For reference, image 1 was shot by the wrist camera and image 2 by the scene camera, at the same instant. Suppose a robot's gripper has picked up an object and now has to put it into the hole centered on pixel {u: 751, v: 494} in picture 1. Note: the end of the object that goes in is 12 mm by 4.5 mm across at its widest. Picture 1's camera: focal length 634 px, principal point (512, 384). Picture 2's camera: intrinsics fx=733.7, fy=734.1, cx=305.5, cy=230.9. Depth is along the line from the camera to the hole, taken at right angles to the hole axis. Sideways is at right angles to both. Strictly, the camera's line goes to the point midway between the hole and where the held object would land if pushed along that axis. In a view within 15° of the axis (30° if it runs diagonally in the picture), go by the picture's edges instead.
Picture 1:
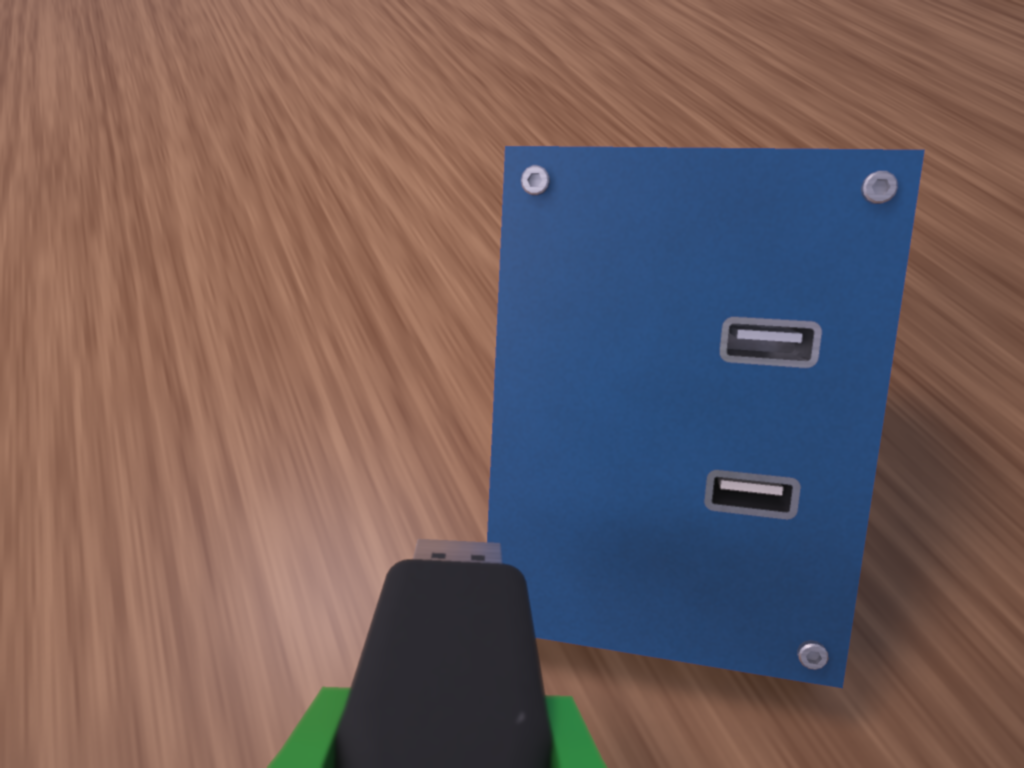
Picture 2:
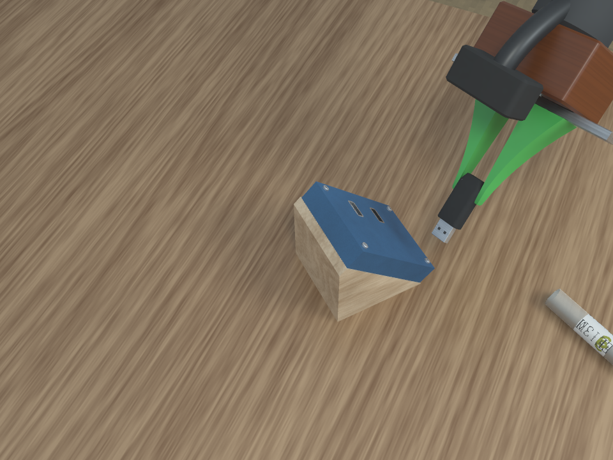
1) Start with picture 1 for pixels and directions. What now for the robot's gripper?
Tilt the object's tail end 15° to the left and 2° away from the viewer, pivoting on its tip. Shift the object 42.5 mm to the right and 8.8 mm toward the viewer. Then slide it straight in.
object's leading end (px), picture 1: (458, 555)
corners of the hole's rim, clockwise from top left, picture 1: (714, 476), (793, 484), (789, 513), (711, 503)
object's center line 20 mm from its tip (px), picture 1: (453, 629)
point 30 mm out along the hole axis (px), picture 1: (791, 575)
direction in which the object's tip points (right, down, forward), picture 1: [-0.05, -0.15, 0.99]
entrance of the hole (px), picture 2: (377, 215)
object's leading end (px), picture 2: (439, 238)
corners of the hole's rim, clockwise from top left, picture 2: (370, 208), (374, 209), (383, 222), (379, 221)
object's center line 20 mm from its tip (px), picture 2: (455, 212)
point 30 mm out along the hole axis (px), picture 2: (406, 184)
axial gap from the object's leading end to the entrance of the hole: 23.6 mm
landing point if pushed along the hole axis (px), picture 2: (414, 262)
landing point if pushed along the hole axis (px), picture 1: (496, 500)
